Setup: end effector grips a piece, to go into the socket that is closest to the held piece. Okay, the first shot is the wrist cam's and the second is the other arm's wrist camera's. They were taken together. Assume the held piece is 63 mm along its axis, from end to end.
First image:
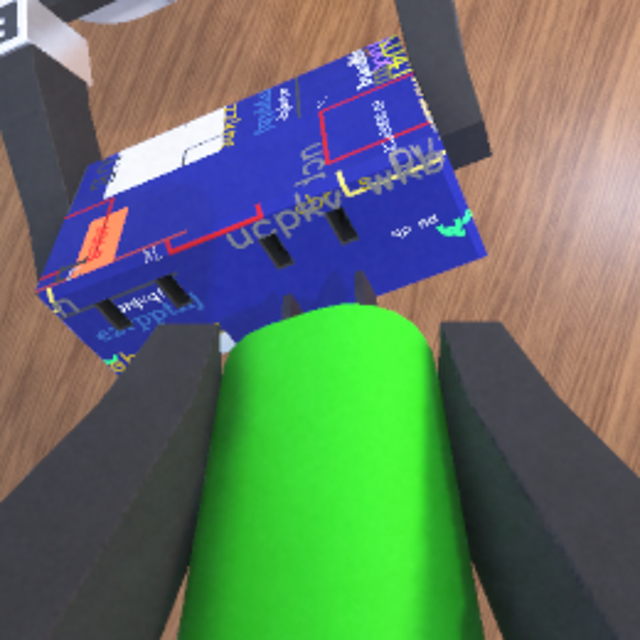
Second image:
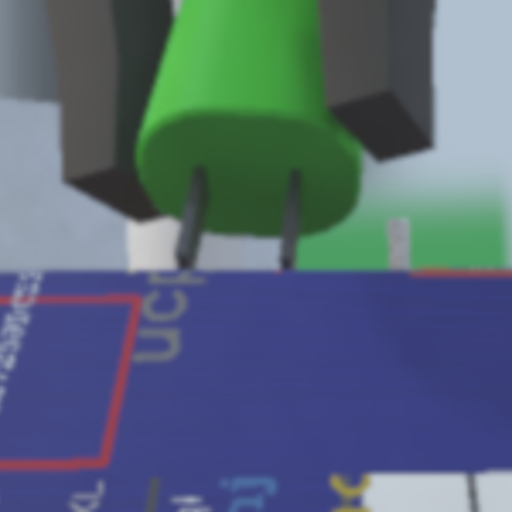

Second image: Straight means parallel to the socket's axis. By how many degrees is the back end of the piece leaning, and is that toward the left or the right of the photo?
3°, toward the right.
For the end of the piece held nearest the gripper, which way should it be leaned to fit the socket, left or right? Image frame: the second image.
left
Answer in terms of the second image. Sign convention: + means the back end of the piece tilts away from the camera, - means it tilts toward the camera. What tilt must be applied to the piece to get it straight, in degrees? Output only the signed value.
+4
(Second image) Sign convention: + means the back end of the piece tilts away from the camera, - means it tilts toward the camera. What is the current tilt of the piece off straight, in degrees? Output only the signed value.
-4
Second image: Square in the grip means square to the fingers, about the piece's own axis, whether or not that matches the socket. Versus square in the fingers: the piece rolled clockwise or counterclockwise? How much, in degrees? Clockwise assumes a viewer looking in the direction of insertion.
counterclockwise, 23°
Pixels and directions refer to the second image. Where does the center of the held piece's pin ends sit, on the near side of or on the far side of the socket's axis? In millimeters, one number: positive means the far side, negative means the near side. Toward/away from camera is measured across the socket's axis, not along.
4.4
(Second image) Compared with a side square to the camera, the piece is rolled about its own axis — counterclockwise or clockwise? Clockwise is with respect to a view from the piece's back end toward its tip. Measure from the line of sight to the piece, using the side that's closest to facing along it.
clockwise
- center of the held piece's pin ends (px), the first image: x=329, y=294
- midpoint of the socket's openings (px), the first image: x=309, y=239
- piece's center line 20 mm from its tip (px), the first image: x=330, y=397
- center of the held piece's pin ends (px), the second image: x=234, y=274
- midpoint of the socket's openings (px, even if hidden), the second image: x=235, y=318
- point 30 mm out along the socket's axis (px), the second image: x=253, y=141
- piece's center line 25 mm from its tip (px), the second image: x=258, y=132
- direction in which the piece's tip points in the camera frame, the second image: [-0.03, 0.71, -0.70]
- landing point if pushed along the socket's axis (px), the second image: x=226, y=342
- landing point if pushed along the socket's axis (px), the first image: x=325, y=252
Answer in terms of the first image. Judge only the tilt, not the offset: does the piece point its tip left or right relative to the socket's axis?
right
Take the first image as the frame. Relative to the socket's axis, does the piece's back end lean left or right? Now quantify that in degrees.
left, 4°
